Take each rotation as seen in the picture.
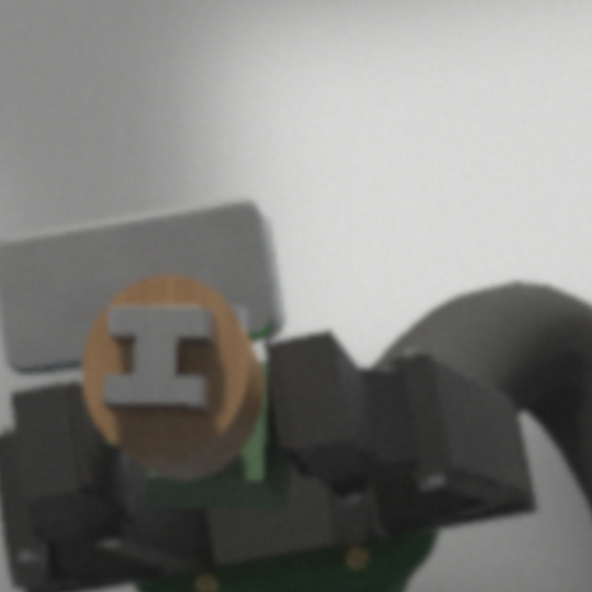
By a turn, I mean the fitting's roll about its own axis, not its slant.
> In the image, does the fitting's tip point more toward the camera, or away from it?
Toward

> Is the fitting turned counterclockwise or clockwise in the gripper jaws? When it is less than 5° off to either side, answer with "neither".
Clockwise
